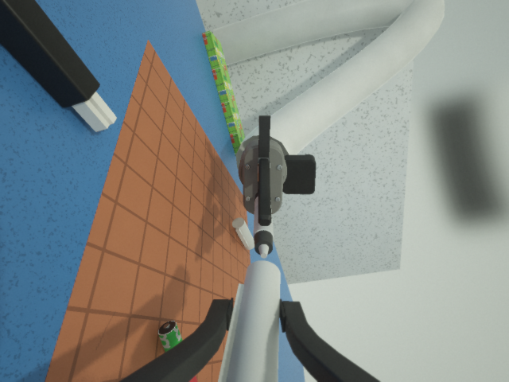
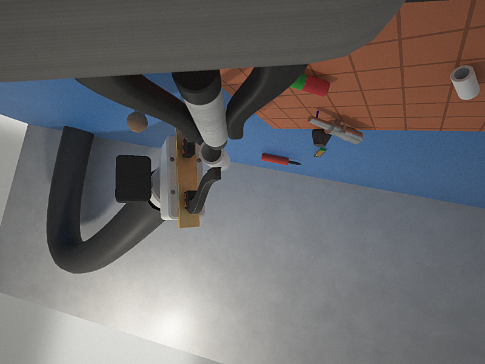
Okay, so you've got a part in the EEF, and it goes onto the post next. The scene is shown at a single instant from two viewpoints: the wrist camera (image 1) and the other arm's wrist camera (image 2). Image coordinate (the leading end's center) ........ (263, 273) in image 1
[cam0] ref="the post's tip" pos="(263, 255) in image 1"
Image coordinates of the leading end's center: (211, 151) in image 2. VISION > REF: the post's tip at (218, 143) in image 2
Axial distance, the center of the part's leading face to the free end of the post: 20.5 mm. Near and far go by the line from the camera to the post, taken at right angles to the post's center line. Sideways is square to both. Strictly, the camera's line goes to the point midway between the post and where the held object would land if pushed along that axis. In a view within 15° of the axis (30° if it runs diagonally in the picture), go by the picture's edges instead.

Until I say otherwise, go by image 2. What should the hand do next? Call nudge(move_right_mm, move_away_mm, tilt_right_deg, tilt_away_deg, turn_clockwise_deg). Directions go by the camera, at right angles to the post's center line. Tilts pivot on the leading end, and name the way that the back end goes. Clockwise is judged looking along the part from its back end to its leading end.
nudge(5.7, -2.5, -4, -4, 0)
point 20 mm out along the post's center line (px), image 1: (264, 281)
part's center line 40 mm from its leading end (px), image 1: (254, 358)
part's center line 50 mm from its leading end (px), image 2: (219, 161)
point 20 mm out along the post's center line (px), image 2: (220, 152)
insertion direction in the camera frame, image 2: [0.00, -0.13, -0.99]
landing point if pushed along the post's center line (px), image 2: (207, 143)
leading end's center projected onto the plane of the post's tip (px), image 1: (262, 247)
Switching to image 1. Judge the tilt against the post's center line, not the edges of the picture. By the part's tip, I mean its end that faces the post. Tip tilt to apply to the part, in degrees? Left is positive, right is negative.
+5°
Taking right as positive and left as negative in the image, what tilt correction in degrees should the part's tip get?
-5°
